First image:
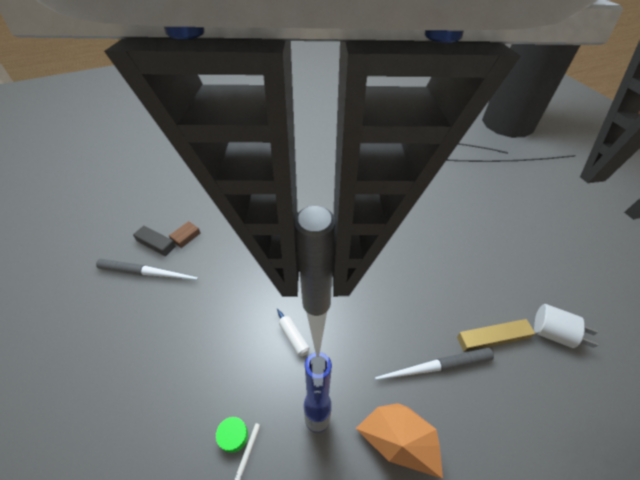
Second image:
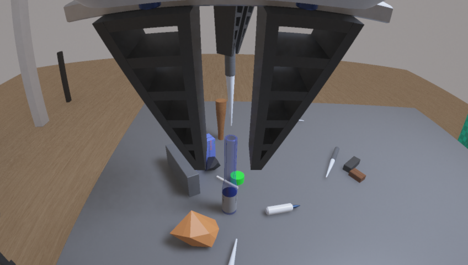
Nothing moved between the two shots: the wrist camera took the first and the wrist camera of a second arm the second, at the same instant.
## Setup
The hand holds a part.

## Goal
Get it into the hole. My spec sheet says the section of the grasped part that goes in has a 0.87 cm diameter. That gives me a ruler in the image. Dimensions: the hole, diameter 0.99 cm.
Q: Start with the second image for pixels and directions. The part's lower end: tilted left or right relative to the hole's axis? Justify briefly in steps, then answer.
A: Lower end at [230, 125]
50 mm back along its center line: [230, 80]
If it were straight, that would be at [232, 80]
The difference has a component of 1.9 px left
At about 1.01 px/mm, that's 1.9 / 1.01 = 1.9 mm
Its top leans asin(1.9 / 50) = 2° that way, so its lower end points right
So: right

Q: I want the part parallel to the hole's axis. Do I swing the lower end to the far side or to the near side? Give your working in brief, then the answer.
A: If it were straight, the part would be seen about 62° from end-on
It's seen about 64° from end-on
Its top leans 64 - 62 = 2° to the far side, so its lower end points to the near side
So: far side

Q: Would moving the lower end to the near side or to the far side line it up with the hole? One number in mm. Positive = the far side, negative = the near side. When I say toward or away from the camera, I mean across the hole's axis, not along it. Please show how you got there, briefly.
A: The second image: lower end at [230, 125], hole at [230, 137]
The first image: lower end at [317, 355], hole at [318, 365]
Let g be the gap along the axis, d the offset away from the second image's camera, and s the offset to the right in the second image
s ≈ -0.4 mm
In the second image it looks 13.1 mm out along the axis: 0.86 g + 0.51 d = 13.1
In the first image it looks -0.3 mm across the axis (right is positive): -0.93 d - 0.37 s = -0.3
Solving: g = 14.9 mm, d = 0.5 mm
So: -0.5
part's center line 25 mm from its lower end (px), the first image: [317, 335]
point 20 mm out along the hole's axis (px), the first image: [318, 349]
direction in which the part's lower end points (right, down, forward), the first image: [-0.01, 0.59, 0.80]
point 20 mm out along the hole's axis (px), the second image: [231, 121]
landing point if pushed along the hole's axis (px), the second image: [230, 137]
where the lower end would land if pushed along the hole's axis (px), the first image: [317, 366]
